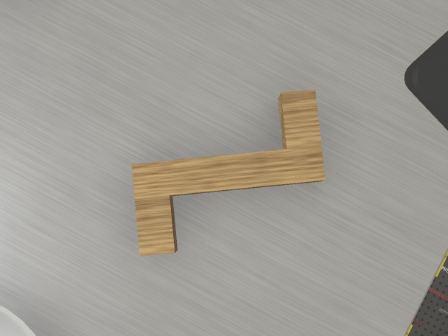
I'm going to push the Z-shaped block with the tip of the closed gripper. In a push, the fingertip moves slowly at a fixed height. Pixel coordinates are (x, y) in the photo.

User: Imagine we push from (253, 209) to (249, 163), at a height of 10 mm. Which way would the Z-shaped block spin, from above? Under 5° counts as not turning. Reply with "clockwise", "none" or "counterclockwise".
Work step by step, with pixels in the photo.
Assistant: In the photo, it goes mostly up.
The center of mass is at (228, 173).
The push's line passes right of the center of mass.
Pushing up, right of the center of mass, turns it counterclockwise.
Answer: counterclockwise
